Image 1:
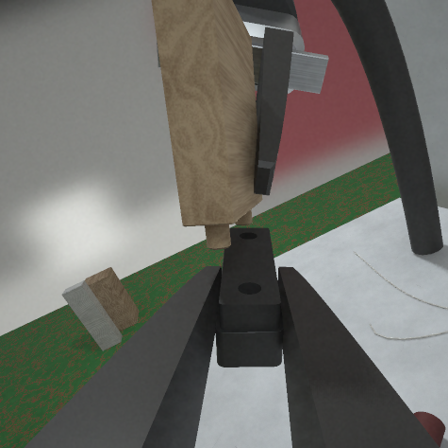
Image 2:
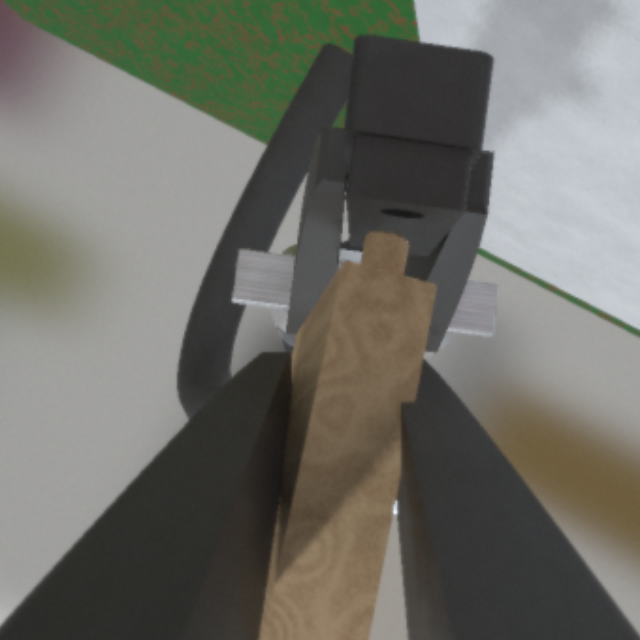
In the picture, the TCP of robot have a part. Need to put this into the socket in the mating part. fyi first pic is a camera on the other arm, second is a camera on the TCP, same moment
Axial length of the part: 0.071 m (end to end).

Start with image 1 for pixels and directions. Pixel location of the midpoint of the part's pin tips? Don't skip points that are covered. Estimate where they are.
[233, 234]

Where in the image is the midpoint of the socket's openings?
[248, 258]

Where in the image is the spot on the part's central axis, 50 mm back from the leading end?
[219, 83]

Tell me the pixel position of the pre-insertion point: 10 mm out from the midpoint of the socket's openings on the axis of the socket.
[249, 233]

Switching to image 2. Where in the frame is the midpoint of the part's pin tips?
[361, 272]

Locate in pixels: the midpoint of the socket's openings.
[395, 232]

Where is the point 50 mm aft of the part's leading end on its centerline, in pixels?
[308, 524]

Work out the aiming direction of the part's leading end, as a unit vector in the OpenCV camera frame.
[0.19, -0.97, 0.14]

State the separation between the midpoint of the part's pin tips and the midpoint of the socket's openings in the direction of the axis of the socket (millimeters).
9 mm

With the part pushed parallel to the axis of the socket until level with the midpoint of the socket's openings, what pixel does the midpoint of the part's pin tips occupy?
[367, 227]

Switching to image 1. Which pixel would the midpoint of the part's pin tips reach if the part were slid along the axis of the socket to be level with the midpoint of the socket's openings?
[233, 255]

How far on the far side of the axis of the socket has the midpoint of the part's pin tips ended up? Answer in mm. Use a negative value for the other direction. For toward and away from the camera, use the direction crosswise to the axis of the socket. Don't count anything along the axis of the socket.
2

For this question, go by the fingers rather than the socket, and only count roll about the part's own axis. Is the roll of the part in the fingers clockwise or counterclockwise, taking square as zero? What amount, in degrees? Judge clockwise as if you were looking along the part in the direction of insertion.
Clockwise, 11°

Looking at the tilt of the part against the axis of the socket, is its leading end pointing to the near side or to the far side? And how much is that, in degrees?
Near side, 12°

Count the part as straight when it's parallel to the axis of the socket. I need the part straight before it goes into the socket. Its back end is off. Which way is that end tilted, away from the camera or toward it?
Away from the camera.

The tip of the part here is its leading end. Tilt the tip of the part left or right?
Left

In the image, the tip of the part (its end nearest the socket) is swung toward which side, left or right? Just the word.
right

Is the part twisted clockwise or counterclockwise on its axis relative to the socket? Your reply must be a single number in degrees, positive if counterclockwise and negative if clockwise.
-9

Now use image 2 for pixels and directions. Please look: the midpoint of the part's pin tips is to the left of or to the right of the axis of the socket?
Left

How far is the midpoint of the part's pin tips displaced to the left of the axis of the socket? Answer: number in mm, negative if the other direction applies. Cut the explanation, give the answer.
6
